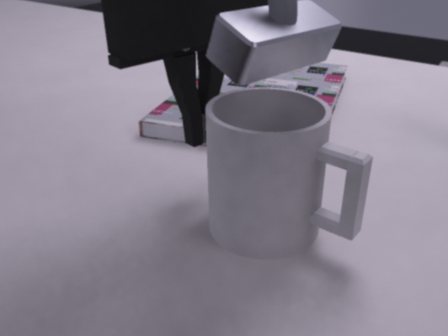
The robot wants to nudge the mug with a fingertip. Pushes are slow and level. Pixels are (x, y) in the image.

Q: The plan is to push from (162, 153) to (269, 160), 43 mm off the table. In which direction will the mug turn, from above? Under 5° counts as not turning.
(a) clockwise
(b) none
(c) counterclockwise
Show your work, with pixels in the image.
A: In the image, it goes mostly right.
The center of mass is at (274, 181). Projected to the push's height, it's at (274, 171).
The push's line passes above the center of mass.
Pushing right, above the center of mass, turns it clockwise.
Answer: a
